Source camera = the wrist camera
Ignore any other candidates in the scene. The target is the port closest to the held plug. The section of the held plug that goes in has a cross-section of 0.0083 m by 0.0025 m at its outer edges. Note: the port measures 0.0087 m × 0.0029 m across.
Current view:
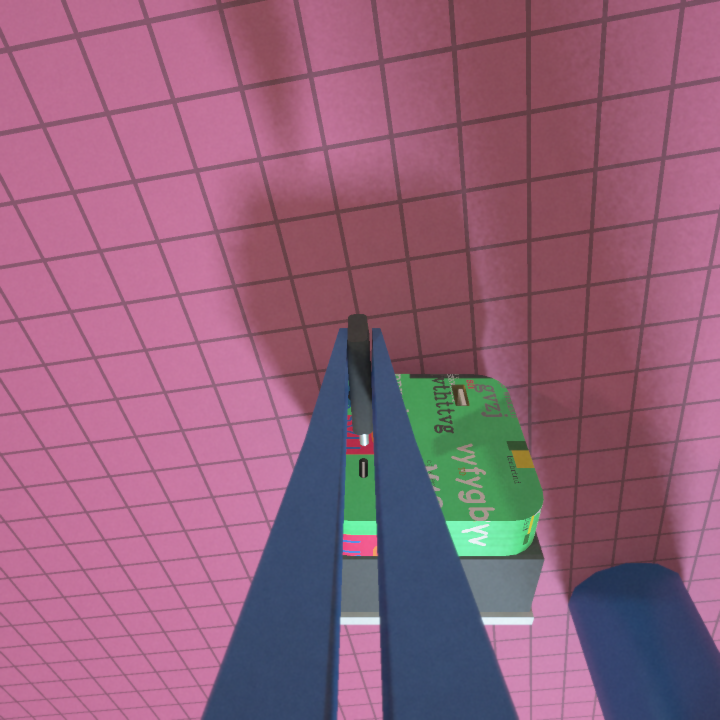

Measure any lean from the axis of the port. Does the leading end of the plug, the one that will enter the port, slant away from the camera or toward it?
away
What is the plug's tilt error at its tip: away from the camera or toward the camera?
The tip is off by 2° away from the camera.
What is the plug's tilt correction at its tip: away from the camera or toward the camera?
The tip needs 2° toward the camera.
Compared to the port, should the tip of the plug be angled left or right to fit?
Left.
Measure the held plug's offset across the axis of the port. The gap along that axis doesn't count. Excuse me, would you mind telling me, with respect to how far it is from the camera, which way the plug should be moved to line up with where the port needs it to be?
Farther from the camera
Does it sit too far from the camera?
No.
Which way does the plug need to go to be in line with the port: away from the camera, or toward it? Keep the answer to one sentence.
It needs to go away from the camera.
